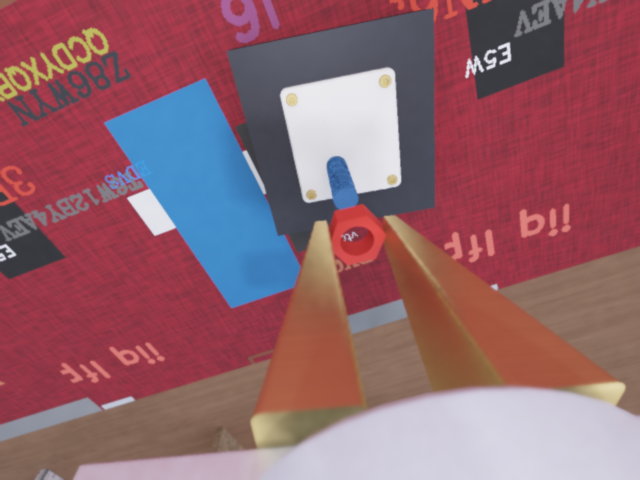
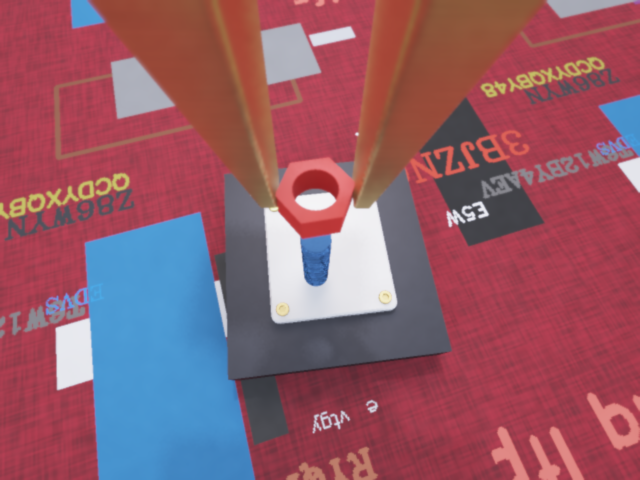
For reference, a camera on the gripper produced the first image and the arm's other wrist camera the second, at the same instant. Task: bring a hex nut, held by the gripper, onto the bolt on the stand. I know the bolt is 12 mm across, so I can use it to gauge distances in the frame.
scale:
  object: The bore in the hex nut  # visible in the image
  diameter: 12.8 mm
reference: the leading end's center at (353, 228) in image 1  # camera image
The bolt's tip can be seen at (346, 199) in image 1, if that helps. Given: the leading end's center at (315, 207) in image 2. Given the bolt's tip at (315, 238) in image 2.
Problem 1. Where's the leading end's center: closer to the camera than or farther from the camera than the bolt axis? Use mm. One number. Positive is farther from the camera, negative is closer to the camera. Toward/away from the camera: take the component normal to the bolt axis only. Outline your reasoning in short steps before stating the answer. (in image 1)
Image 1: leading end at (353, 228), bolt at (346, 199)
Image 2: leading end at (315, 207), bolt at (315, 238)
Let g be the gap along the axis, d the offset away from image 1's camera, and s the offset to the right in image 1
s ≈ -0.3 mm
In image 1 it looks 11.8 mm out along the axis: 0.44 g + 0.9 d = 11.8
In image 2 it looks 9.1 mm out along the axis: 0.39 g - 0.9 d + 0.21 s = 9.1
Solving: g = 25.3 mm, d = 0.8 mm
Answer: 0.8
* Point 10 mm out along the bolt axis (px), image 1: (348, 209)
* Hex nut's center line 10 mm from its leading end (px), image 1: (357, 241)
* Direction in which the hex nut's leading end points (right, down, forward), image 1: [-0.06, -0.50, 0.87]
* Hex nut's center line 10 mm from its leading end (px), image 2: (315, 189)
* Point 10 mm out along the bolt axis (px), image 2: (315, 226)
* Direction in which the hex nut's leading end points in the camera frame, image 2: [-0.01, 0.41, 0.91]
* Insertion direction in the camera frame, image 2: [0.00, 0.39, 0.92]
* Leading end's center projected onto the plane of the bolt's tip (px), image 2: (315, 239)
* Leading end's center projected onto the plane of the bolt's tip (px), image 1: (345, 201)
